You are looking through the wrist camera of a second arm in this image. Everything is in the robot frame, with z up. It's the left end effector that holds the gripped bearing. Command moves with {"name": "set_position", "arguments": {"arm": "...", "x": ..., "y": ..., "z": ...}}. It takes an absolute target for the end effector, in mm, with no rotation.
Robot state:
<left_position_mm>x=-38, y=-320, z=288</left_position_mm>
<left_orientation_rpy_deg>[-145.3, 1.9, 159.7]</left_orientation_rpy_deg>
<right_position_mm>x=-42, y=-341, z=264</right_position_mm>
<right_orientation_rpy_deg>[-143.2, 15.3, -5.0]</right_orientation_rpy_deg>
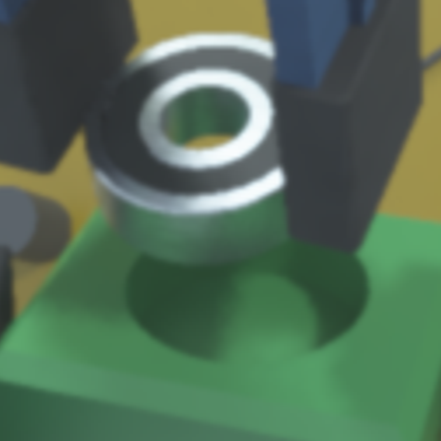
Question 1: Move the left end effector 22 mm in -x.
{"name": "set_position", "arguments": {"arm": "left", "x": -60, "y": -320, "z": 288}}
